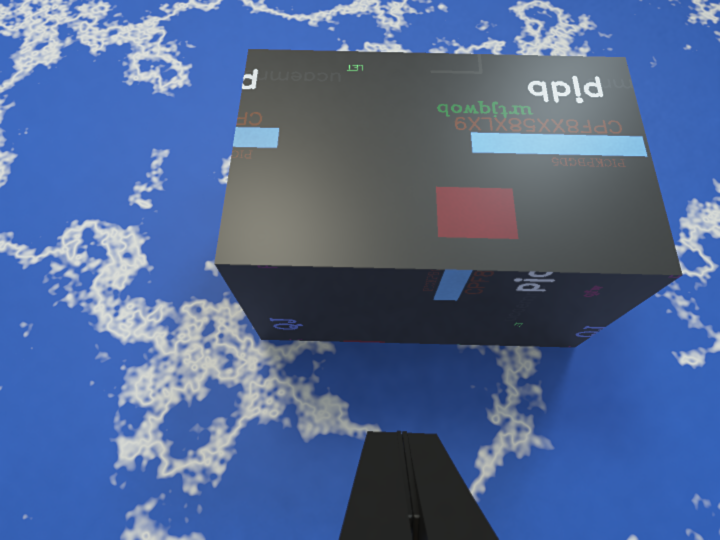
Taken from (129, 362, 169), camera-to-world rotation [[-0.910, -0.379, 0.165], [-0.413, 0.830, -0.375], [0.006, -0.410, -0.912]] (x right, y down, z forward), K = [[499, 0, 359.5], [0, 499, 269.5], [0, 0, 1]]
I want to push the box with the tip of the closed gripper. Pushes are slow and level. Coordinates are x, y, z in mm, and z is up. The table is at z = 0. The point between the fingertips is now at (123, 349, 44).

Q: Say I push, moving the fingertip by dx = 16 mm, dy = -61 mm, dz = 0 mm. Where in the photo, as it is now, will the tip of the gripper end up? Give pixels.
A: (430, 218)

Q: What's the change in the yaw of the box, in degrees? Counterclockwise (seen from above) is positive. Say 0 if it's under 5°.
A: 0
